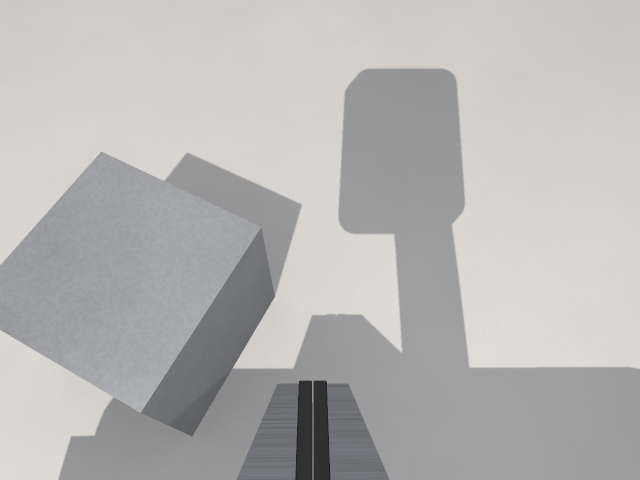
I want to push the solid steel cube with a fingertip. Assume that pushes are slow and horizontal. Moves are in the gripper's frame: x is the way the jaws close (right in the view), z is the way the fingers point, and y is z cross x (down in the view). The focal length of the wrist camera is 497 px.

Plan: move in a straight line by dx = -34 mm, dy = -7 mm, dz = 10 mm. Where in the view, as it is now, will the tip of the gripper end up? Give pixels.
(134, 339)

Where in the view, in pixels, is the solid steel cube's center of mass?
(149, 301)

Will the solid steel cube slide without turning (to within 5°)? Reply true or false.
false
